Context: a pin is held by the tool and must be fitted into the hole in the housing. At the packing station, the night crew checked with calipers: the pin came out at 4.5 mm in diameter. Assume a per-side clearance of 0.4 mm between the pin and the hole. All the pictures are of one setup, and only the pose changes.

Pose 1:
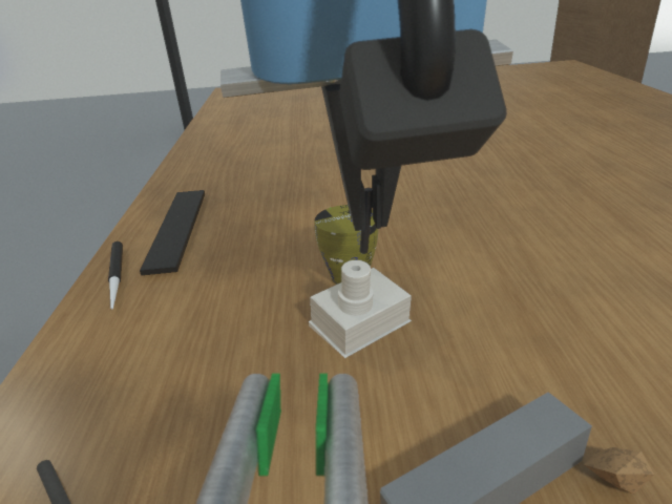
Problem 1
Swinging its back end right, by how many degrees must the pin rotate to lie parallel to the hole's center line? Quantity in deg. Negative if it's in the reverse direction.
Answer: -3

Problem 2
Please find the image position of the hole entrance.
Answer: (356, 268)

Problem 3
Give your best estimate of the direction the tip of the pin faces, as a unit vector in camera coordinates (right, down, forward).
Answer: [-0.04, 0.86, 0.51]

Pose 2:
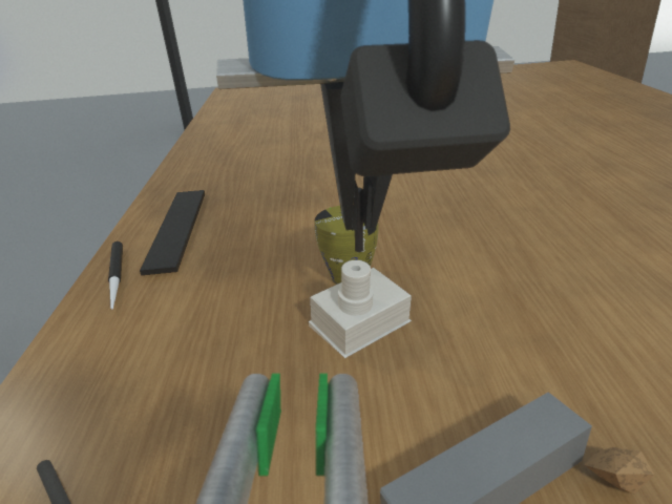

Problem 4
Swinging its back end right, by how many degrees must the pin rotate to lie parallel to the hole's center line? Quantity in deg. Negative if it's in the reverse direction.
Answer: 2

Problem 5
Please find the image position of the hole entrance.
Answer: (356, 268)

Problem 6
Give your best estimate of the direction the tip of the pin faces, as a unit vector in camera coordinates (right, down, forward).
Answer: [0.04, 0.83, 0.56]
